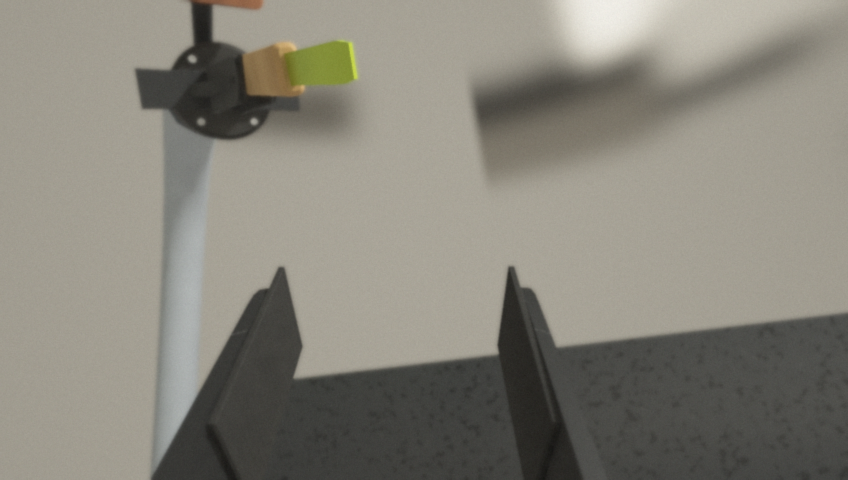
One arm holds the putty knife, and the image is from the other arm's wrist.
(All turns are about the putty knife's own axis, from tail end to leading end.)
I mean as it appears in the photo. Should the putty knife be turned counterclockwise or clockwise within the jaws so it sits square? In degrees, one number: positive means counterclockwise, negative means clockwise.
-9

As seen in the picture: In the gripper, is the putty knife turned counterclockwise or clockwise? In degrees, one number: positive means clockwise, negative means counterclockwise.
-9

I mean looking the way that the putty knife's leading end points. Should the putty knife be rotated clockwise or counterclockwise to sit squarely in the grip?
Counterclockwise

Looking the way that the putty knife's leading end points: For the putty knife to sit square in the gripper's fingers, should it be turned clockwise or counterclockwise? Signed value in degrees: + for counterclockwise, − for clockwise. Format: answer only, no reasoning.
9
